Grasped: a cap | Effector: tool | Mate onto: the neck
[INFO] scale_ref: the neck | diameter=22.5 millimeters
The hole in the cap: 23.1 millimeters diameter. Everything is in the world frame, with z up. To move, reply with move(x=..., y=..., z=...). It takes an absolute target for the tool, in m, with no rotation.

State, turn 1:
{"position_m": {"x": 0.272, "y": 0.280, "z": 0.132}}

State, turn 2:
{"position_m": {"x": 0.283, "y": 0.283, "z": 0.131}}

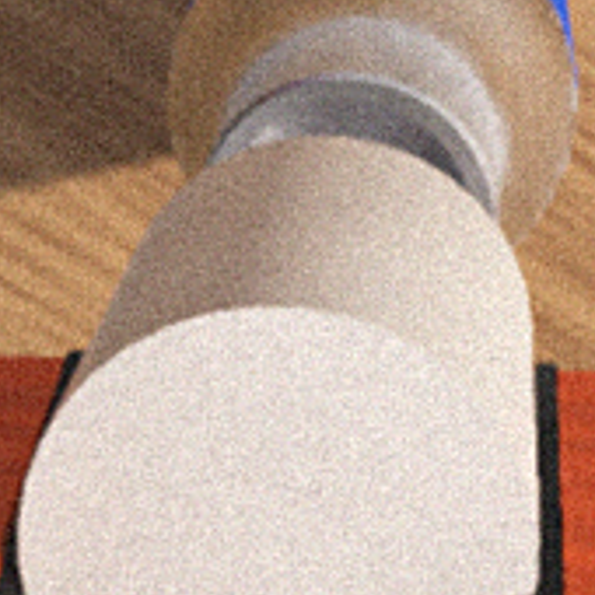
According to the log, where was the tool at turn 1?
{"x": 0.272, "y": 0.280, "z": 0.132}

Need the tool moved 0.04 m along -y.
move(x=0.283, y=0.243, z=0.131)
